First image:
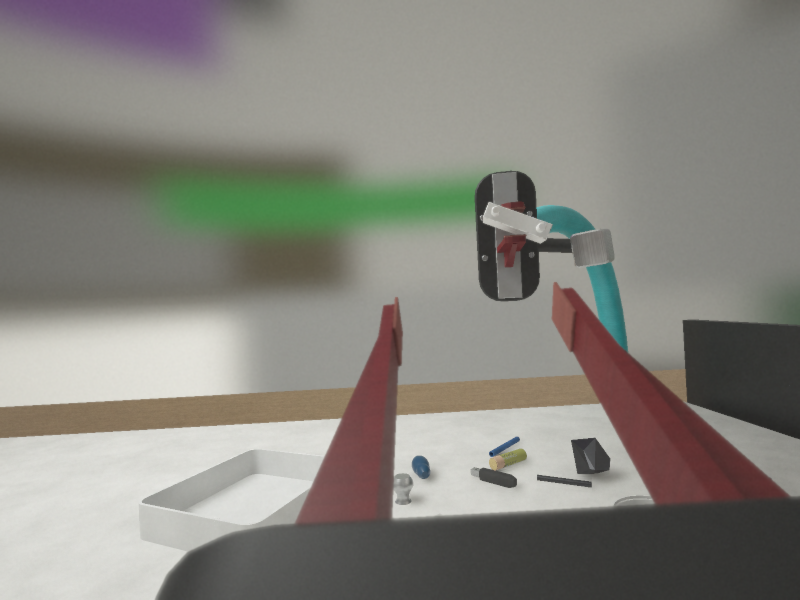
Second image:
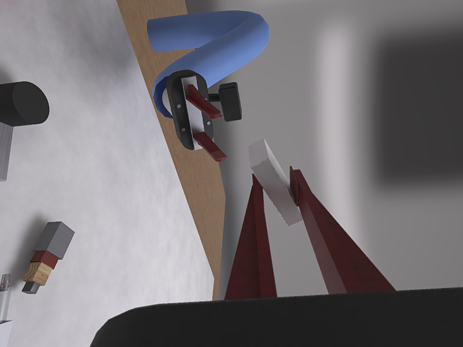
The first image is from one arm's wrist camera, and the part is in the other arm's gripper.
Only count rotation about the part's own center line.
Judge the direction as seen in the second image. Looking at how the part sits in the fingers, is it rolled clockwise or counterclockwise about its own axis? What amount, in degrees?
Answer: Counterclockwise, 25°
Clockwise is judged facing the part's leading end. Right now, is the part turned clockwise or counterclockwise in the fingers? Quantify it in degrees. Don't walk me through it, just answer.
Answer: Clockwise, 25°
